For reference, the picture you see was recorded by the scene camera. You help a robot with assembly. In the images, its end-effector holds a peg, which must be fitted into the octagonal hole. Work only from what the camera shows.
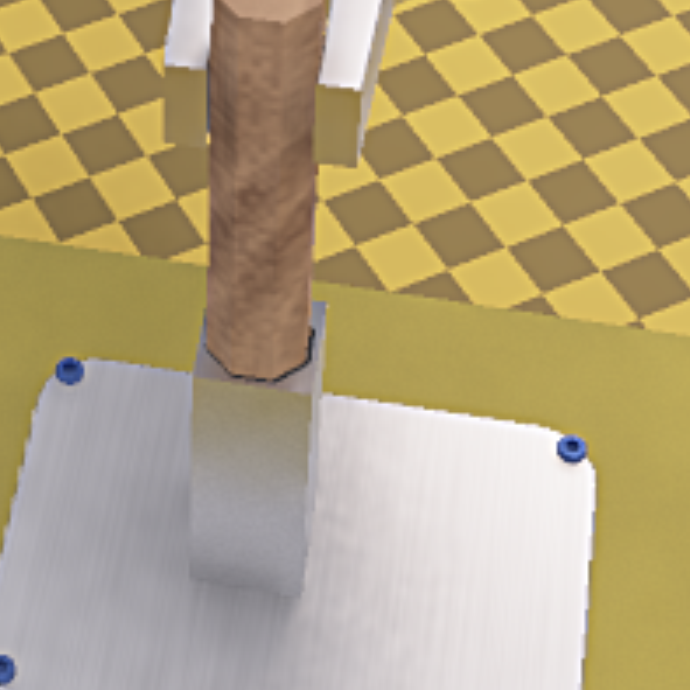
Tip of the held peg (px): (258, 338)
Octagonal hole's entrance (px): (260, 339)
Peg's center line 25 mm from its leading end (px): (261, 247)
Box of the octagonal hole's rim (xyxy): [205, 296, 314, 382]
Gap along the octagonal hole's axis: 0.2 mm
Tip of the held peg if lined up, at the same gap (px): (260, 338)
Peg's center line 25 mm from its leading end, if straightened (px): (261, 247)
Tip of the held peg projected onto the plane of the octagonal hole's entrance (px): (258, 338)
